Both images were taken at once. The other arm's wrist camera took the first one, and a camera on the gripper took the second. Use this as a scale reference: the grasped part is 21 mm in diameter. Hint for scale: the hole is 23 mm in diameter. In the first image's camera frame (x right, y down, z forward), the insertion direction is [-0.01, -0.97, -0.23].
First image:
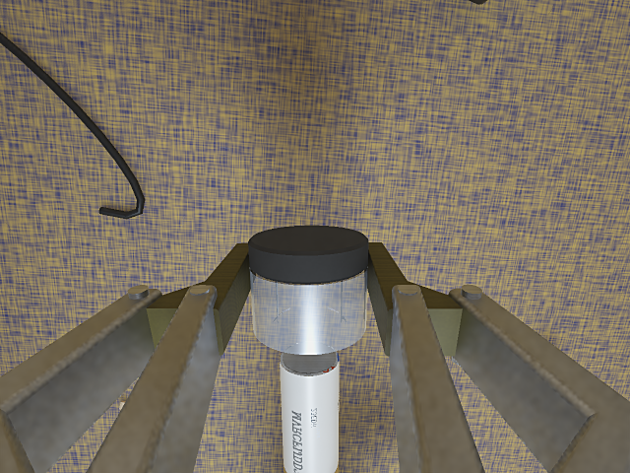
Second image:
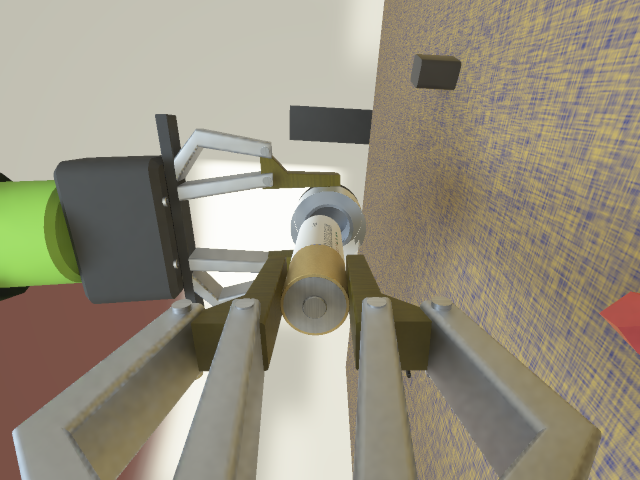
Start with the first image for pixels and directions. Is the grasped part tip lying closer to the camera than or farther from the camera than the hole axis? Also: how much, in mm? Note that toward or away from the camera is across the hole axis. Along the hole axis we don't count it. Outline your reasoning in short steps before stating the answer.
The first image: tip at (309, 356), hole at (309, 322)
The second image: tip at (319, 235), hole at (328, 228)
Let g be the gap along the axis, d the offset away from the first image's camera, and s the offset to the right in the first image
s ≈ -0.3 mm
In the first image it looks 11.4 mm out along the axis: 0.89 g - 0.46 d = 11.4
In the second image it looks -4.0 mm across the axis (right is positive): 1.0 d + 0.03 s = -4.0
Solving: g = 10.7 mm, d = -4.0 mm
So: 4.0 mm closer
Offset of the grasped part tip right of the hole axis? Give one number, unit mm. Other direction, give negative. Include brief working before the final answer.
Tip at (309, 356), hole at (309, 322)
Gap along the axis ≈ 10.8 mm
Pushed straight in, it lands at (309, 328)
Its miss has a component of 0.8 px left
Scale that way ≈ 2.85 px/mm
Offset = 0.8 / 2.85 = 0.3 mm
So: -0.3
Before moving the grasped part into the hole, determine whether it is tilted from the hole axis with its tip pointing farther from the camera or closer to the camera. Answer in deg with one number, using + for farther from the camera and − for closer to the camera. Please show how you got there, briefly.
Tip at (309, 356)
30 mm back along its center line: (310, 428)
If it were straight, that would be at (310, 428)
The difference has a component of 0.0 px farther from the camera
At about 2.12 px/mm, that's 0.0 / 2.12 = 0.0 mm
Its tail end leans asin(0.0 / 30) = 0° that way
So: 0
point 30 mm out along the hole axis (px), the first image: (310, 395)
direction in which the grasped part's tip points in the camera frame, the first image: [-0.01, -0.97, -0.23]
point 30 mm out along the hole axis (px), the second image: (328, 248)
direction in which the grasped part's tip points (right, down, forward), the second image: [0.02, -0.31, 0.95]
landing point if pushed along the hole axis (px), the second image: (320, 229)
